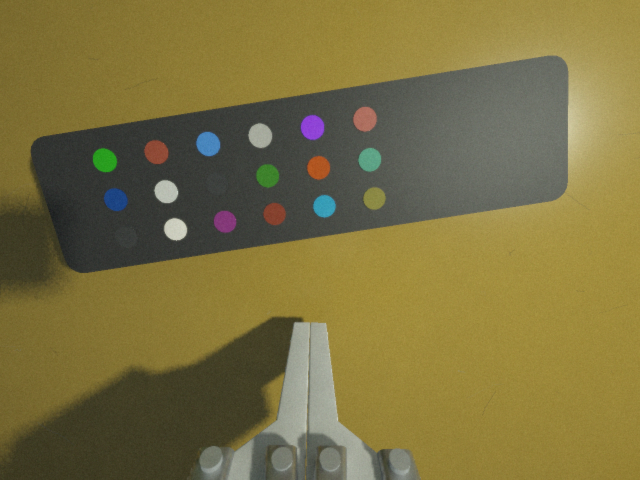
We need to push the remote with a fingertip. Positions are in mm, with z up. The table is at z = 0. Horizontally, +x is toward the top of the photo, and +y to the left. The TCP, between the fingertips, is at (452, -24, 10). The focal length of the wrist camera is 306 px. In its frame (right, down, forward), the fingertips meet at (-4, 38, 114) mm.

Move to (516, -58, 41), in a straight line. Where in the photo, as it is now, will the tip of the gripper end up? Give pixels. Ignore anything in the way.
(450, 158)

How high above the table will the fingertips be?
41 mm

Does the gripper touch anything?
No.

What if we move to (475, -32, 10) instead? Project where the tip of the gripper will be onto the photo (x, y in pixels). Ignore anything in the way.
(333, 283)

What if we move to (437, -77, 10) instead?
(449, 377)

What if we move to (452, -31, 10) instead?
(329, 342)
